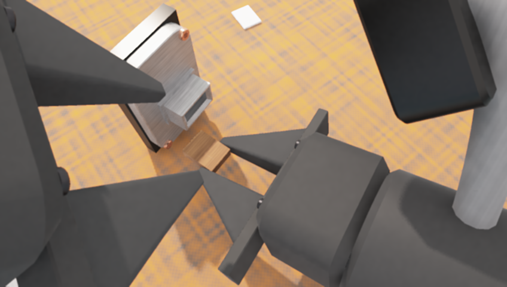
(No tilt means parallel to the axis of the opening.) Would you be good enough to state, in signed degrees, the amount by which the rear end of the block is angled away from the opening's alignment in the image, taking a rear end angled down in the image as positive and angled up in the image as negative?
+3°
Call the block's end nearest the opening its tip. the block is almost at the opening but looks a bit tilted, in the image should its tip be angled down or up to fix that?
its tip should be angled down.
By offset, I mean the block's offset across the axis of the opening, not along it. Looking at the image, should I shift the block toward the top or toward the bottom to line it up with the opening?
Shift it toward the top of the image.
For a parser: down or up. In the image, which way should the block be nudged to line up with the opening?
up
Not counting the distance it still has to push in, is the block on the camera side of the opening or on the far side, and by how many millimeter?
On the camera side, 2 mm.
